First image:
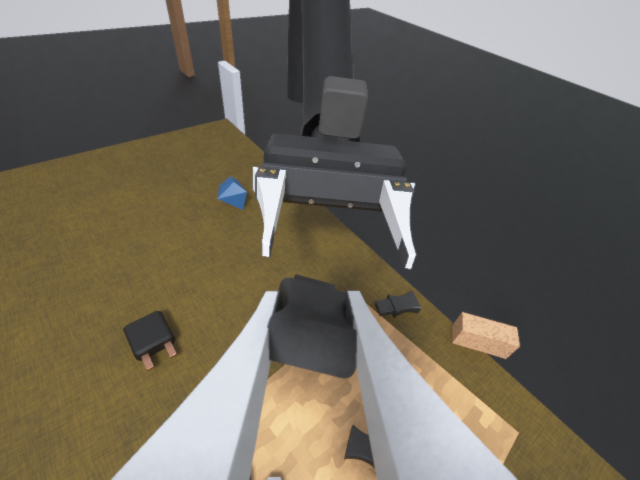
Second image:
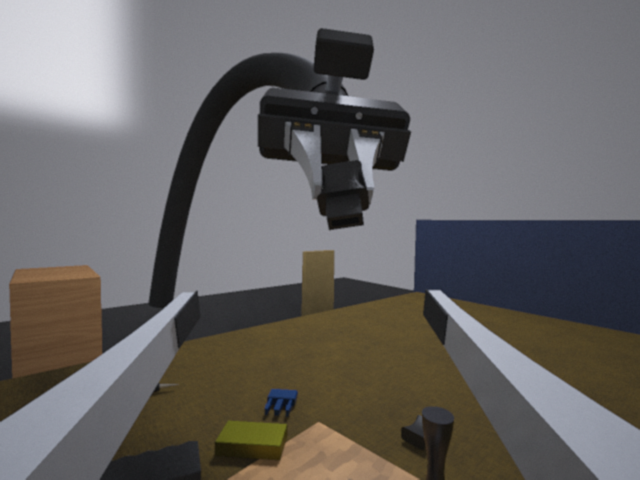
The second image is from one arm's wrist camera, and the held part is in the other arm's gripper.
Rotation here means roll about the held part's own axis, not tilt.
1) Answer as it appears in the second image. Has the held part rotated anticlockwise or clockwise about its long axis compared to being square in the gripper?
Anticlockwise
